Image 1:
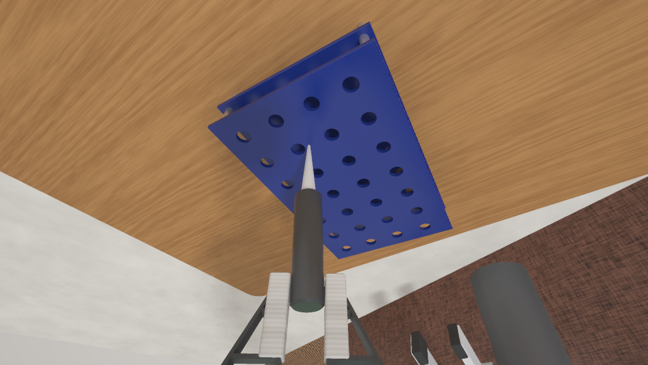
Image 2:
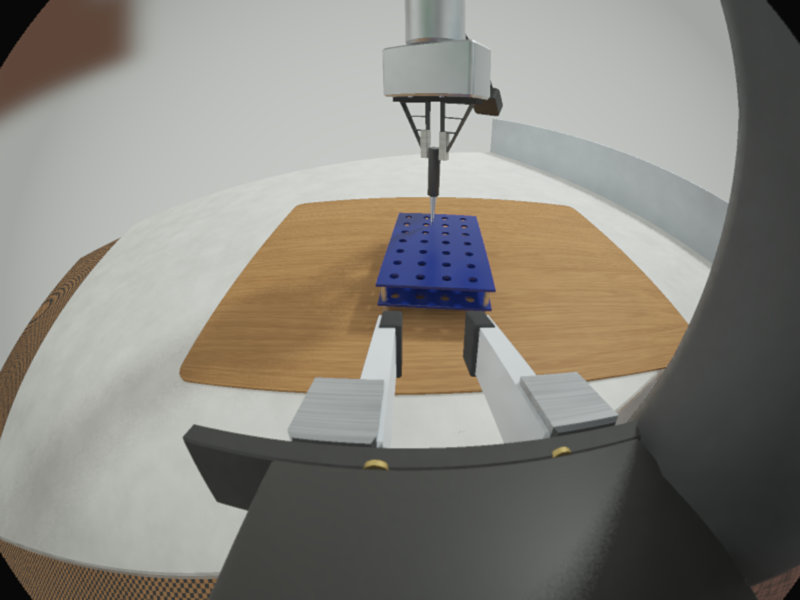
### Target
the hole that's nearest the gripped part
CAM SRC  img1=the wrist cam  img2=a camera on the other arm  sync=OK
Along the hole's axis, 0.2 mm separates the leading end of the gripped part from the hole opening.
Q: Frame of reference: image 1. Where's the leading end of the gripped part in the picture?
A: [308, 145]
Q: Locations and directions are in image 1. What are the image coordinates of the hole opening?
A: [298, 149]
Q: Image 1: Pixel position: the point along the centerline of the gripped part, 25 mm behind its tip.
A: [308, 177]
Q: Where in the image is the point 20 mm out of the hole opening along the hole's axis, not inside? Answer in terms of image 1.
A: [295, 173]
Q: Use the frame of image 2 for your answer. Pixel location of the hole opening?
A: [426, 224]
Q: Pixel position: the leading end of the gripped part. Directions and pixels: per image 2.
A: [432, 224]
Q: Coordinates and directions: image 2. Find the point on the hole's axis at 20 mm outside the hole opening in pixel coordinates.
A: [426, 208]
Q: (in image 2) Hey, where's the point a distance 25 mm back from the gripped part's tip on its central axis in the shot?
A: [432, 205]
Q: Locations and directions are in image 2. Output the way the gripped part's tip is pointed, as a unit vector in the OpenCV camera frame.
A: [0.01, 0.73, 0.69]
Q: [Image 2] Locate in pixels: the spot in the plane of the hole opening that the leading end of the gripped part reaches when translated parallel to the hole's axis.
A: [432, 225]
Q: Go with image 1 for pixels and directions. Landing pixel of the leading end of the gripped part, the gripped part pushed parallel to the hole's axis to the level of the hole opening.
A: [308, 145]
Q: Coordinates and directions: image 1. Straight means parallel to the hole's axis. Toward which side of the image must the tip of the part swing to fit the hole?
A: Right
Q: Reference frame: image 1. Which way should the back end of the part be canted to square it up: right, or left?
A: It should be canted left.
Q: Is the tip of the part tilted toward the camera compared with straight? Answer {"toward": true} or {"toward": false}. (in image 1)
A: {"toward": true}
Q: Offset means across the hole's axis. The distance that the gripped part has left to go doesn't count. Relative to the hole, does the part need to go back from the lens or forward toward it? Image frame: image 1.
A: Back from the lens, 3.5 mm.
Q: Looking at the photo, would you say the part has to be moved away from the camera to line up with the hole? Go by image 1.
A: Yes
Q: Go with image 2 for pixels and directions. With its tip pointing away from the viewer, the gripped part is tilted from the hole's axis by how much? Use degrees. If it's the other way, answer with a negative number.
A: 3
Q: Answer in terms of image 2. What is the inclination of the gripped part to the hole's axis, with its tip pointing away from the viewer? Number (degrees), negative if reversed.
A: 3
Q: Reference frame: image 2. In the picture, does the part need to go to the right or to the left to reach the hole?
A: It needs to go to the left.
